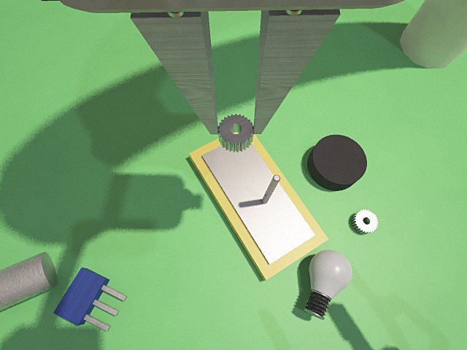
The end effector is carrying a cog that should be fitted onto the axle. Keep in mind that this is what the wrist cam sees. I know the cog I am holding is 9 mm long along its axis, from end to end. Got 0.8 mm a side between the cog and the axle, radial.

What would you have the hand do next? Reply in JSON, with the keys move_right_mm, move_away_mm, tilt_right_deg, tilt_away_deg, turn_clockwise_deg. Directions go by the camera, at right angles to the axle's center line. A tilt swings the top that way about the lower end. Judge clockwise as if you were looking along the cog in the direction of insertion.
{"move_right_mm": 33.8, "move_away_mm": -1.1, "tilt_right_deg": 5, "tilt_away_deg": -1, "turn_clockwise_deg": 0}
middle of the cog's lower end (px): [235, 137]
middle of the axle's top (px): [276, 177]
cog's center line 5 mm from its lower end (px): [235, 132]
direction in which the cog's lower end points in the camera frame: [0.02, 0.39, 0.92]
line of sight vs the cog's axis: 31.1°
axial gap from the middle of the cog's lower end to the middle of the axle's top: 3.7 cm
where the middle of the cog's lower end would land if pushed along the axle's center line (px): [232, 162]
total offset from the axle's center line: 3.4 cm
